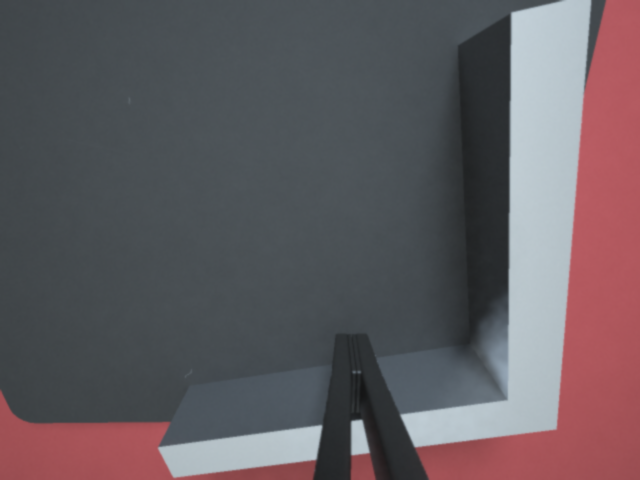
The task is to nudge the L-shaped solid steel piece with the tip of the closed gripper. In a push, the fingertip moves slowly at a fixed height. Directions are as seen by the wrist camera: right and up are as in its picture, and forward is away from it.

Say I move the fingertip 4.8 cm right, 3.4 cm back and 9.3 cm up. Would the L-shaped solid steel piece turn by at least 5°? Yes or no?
Yes
